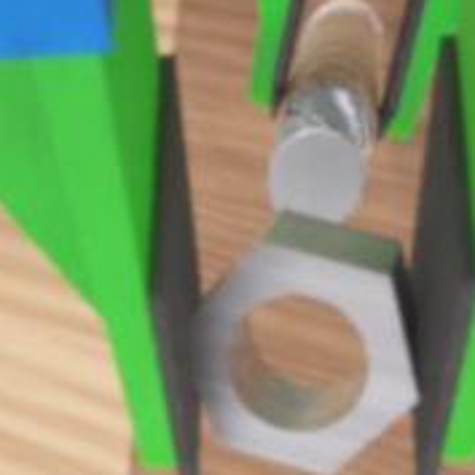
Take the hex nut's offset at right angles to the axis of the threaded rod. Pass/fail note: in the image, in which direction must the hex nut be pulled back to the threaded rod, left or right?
Left
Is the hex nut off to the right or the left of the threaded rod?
It's off to the right.
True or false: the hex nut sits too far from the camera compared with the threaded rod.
True
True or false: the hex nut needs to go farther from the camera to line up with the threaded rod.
False
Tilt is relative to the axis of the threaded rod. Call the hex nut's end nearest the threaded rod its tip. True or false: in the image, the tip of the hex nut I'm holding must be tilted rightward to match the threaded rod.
False
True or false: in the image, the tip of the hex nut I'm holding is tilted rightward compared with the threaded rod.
True
